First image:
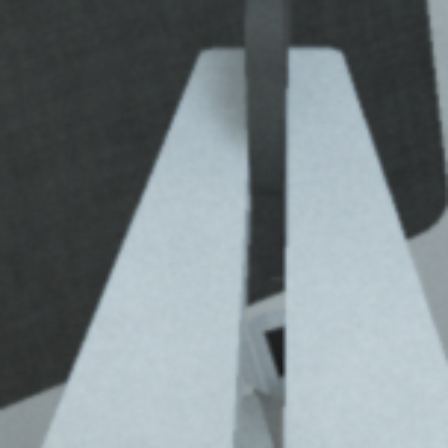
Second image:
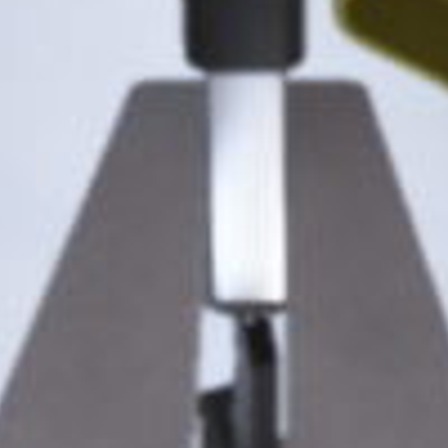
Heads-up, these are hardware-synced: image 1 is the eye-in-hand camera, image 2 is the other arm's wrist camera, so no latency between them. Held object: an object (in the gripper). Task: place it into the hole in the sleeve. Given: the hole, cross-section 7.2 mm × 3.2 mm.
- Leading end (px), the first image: (274, 272)
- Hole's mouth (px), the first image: (282, 351)
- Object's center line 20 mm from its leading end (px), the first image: (272, 158)
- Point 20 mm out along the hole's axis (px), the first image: (280, 243)
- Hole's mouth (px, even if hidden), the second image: (251, 254)
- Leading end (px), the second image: (253, 312)
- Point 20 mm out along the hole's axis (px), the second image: (253, 403)
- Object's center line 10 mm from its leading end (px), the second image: (254, 383)
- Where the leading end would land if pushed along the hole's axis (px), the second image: (251, 225)
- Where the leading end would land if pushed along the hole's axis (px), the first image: (275, 332)
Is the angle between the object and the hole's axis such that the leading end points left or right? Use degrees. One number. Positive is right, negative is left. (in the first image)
0
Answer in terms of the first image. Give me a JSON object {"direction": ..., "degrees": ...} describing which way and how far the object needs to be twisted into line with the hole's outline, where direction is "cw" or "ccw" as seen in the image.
{"direction": "ccw", "degrees": 19}
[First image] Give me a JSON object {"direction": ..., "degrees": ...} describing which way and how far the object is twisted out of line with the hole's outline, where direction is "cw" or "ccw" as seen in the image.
{"direction": "cw", "degrees": 19}
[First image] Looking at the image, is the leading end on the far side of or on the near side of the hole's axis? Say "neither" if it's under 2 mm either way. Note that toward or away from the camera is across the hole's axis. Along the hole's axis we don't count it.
Far side
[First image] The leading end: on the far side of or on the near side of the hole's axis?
Far side
